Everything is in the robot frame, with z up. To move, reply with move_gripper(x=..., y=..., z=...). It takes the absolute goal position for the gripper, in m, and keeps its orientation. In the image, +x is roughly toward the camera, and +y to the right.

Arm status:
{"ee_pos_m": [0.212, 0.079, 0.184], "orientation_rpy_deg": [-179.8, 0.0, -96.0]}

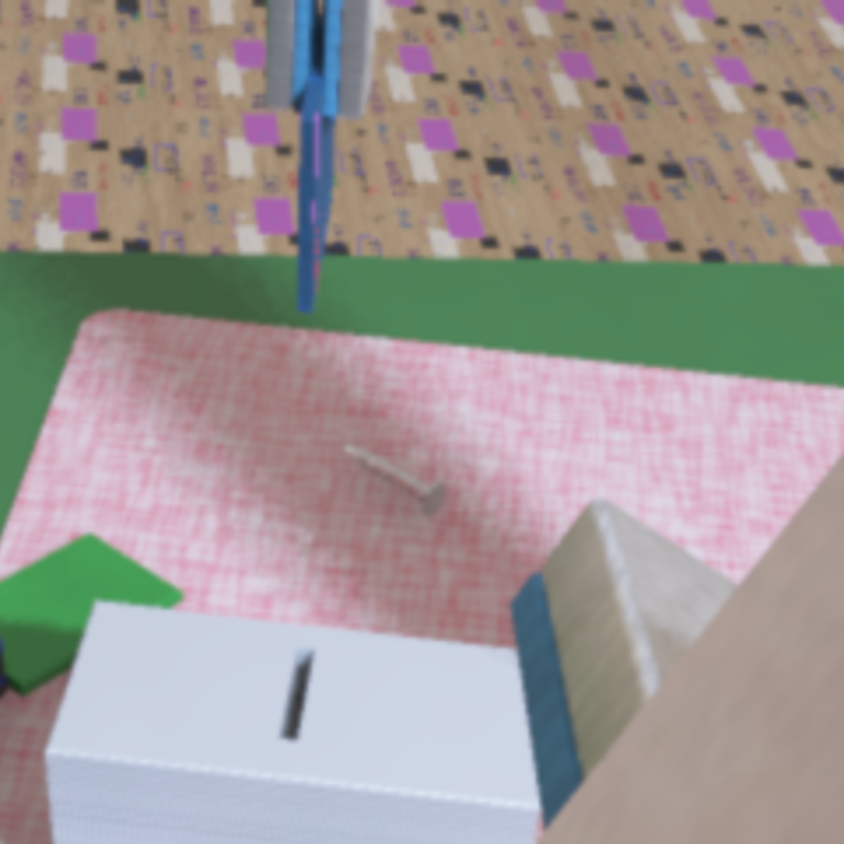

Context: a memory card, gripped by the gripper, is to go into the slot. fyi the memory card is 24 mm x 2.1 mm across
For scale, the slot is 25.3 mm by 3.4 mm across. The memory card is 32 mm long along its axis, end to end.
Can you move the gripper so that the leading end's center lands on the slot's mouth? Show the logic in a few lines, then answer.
Now at [0.212, 0.079, 0.184]
Move by [-0.006, 0.000, -0.089]
x: 0.212 - 0.006 = 0.206
y: 0.079 + 0.000 = 0.079
z: 0.184 - 0.089 = 0.095
So: move_gripper(x=0.206, y=0.079, z=0.095)
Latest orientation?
[-179.8, 0.0, -96.0]
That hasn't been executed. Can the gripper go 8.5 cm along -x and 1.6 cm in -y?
move_gripper(x=0.127, y=0.063, z=0.184)
